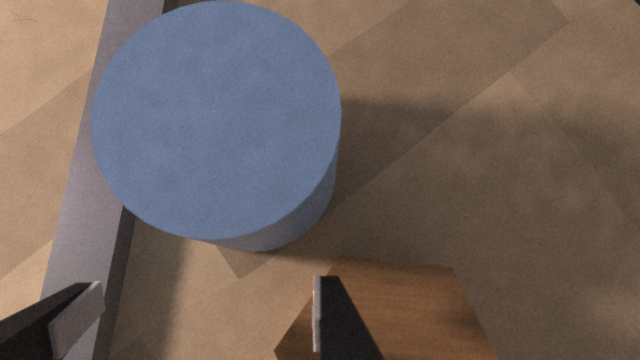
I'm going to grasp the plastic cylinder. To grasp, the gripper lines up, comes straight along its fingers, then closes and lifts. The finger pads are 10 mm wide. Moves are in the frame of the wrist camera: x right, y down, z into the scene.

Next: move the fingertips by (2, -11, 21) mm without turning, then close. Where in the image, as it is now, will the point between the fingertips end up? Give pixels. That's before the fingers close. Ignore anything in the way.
(229, 246)

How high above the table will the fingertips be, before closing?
31 mm

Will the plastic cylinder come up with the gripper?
No.
